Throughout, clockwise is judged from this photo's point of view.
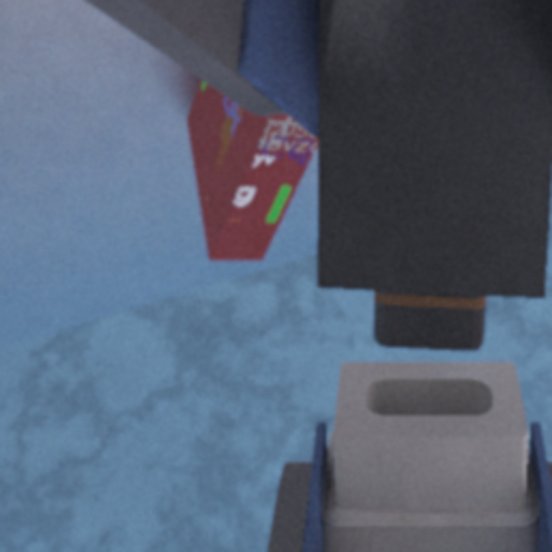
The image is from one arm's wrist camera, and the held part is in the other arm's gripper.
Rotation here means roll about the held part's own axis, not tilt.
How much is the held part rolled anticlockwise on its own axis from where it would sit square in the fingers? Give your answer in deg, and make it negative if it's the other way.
8
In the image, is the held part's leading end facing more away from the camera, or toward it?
Away
